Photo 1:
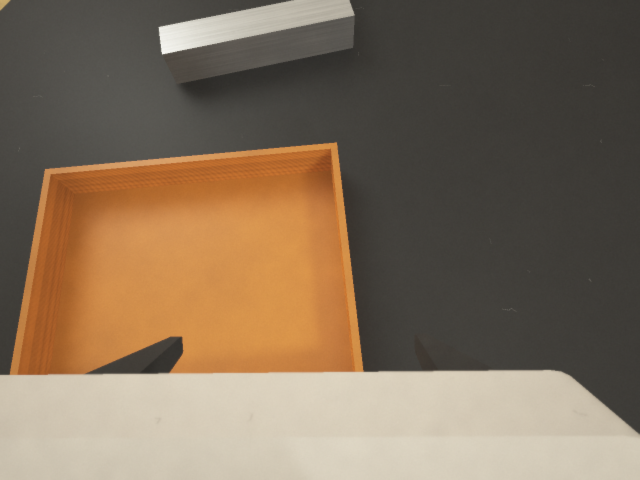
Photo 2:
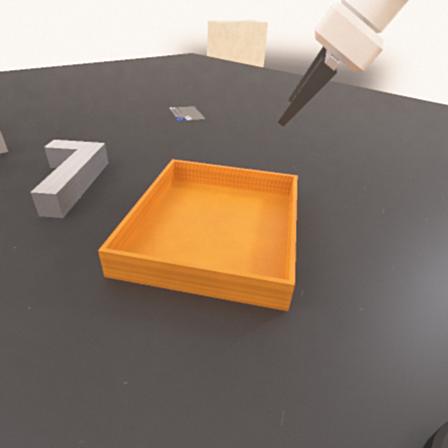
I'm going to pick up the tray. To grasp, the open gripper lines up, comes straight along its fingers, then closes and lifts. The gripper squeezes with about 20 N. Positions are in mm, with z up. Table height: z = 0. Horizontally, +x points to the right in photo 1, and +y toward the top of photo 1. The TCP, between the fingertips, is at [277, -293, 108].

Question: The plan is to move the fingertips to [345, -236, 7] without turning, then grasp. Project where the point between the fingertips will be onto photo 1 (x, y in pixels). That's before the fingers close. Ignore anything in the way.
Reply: [429, 266]

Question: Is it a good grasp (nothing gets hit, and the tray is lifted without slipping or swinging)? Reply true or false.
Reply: false

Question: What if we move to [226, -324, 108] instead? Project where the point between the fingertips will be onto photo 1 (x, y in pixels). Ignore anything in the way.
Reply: [133, 444]

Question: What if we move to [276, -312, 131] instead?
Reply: [285, 404]

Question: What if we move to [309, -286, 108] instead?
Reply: [395, 320]

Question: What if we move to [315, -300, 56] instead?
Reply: [395, 373]

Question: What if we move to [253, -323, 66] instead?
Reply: [247, 433]

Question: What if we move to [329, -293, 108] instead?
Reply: [458, 342]
